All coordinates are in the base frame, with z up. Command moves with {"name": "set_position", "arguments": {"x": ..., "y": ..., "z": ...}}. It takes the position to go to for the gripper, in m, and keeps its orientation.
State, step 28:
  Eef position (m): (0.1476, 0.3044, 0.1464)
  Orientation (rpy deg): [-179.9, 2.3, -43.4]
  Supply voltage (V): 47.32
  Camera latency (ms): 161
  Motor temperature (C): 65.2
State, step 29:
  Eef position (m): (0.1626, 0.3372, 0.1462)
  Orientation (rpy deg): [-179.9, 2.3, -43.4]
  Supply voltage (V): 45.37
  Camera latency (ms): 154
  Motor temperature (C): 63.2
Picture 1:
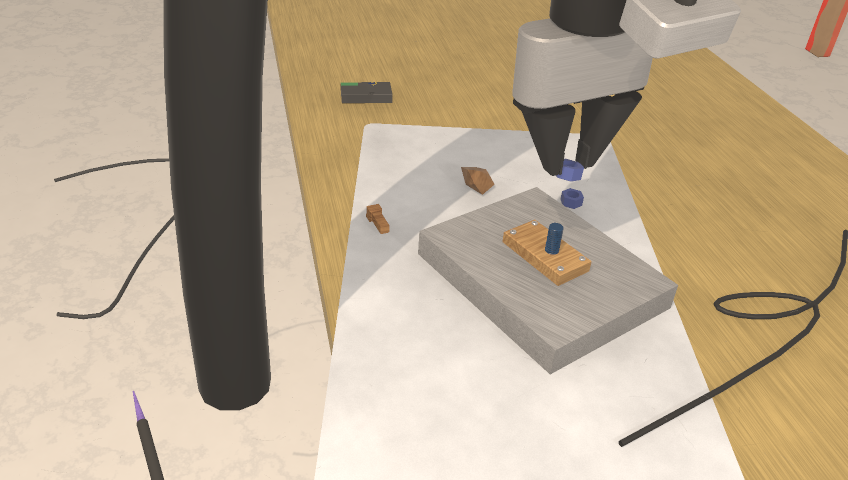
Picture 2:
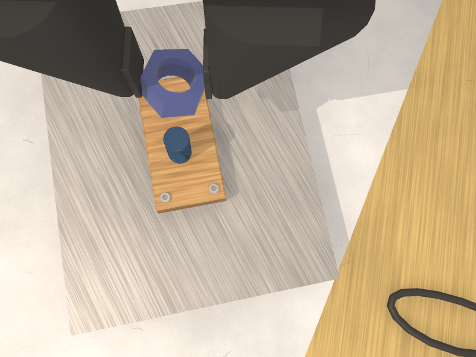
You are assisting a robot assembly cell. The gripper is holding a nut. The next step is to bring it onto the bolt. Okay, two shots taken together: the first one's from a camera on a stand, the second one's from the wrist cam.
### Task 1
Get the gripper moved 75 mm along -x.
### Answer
{"name": "set_position", "arguments": {"x": 0.0876, "y": 0.3372, "z": 0.1462}}
